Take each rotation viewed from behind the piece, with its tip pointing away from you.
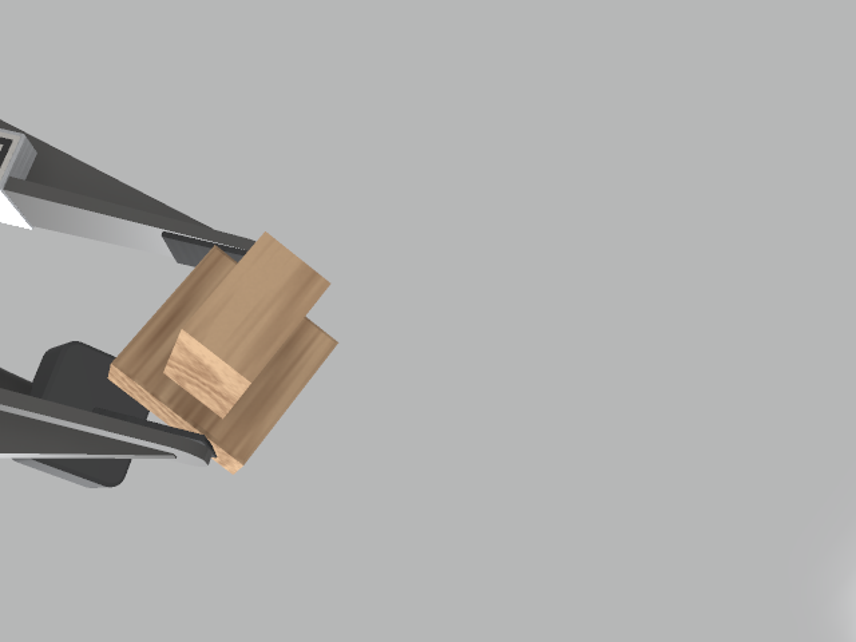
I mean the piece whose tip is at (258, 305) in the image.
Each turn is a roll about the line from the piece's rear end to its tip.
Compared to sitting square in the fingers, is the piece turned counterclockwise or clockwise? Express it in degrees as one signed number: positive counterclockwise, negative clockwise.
19
